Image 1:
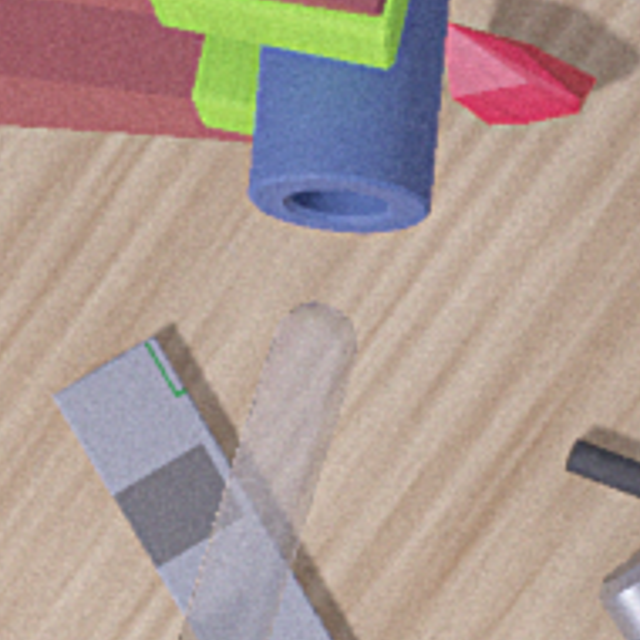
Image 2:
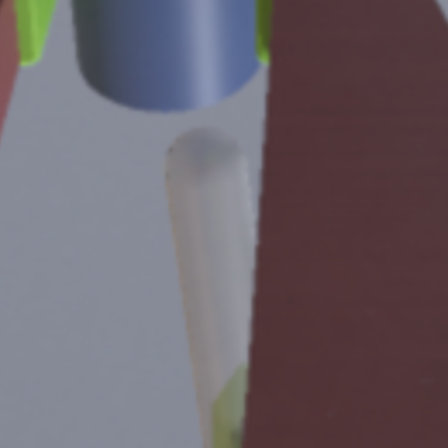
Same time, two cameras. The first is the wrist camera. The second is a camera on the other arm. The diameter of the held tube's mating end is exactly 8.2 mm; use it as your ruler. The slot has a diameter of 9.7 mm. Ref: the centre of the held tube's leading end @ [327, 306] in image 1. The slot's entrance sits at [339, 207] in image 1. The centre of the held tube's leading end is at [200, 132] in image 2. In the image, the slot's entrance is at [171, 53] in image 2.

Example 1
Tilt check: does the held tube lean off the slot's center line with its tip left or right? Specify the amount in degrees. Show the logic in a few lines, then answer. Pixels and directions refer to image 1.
Tip at [327, 306]
30 mm back along its center line: [234, 605]
If it were straight, that would be at [299, 620]
The difference has a component of 66.1 px left
At about 10.51 px/mm, that's 66.1 / 10.51 = 6.3 mm
Its rear end leans asin(6.3 / 30) = 12° that way, so its tip points right
So: 12° right
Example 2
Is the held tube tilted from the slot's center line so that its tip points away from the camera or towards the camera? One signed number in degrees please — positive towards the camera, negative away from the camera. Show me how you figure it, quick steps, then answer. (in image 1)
If it were straight, the held tube would be seen about 77° from end-on
It's seen about 73° from end-on
Its rear end leans 77 - 73 = 4° towards the camera, so its tip points away from the camera
So: -4
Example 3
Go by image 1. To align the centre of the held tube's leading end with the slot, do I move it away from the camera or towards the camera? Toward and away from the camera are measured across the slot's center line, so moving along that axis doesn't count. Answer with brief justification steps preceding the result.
Image 1: tip at [327, 306], slot at [339, 207]
Image 2: tip at [200, 132], slot at [171, 53]
Let g be the gap along the axis, d the offset away from image 1's camera, and s the offset to the right in image 1
s ≈ -0.2 mm
In image 1 it looks 9.0 mm out along the axis: 0.96 g + 0.28 d = 9.0
In image 2 it looks 2.4 mm across the axis (right is positive): -1.0 d + 0.02 s = 2.4
Solving: g = 10.1 mm, d = -2.4 mm
So: away
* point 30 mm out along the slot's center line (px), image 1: [311, 518]
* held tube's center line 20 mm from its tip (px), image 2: [223, 301]
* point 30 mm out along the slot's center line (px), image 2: [184, 274]
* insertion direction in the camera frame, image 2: [0.00, -0.84, -0.55]
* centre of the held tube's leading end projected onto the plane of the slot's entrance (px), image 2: [196, 53]
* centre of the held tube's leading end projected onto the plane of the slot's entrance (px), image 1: [337, 199]
